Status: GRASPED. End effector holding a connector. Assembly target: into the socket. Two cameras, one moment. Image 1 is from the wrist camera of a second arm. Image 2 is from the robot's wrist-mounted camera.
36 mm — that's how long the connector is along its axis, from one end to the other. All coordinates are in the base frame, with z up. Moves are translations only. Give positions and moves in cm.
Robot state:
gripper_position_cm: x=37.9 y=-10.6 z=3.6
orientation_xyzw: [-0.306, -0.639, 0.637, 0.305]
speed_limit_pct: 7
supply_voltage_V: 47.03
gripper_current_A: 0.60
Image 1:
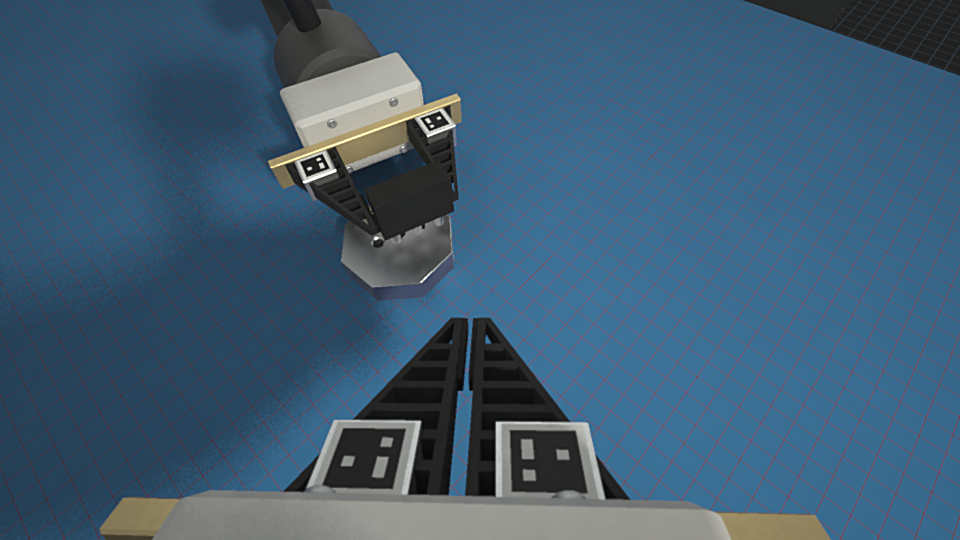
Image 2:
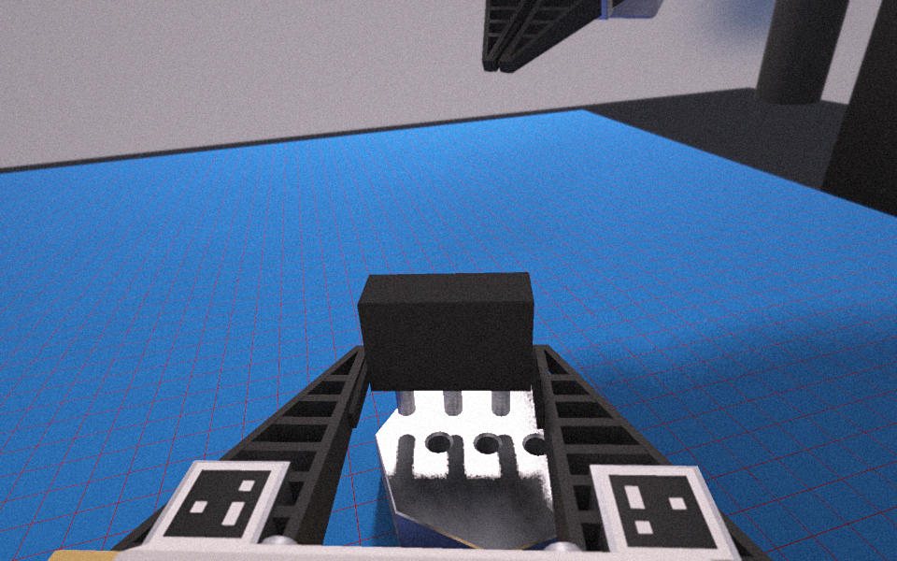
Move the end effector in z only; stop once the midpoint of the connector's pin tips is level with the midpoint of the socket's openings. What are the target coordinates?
x=37.9 y=-10.6 z=3.2
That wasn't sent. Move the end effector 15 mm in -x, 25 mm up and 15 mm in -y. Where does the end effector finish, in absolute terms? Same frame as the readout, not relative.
x=36.4 y=-12.1 z=6.1
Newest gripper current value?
0.60 A
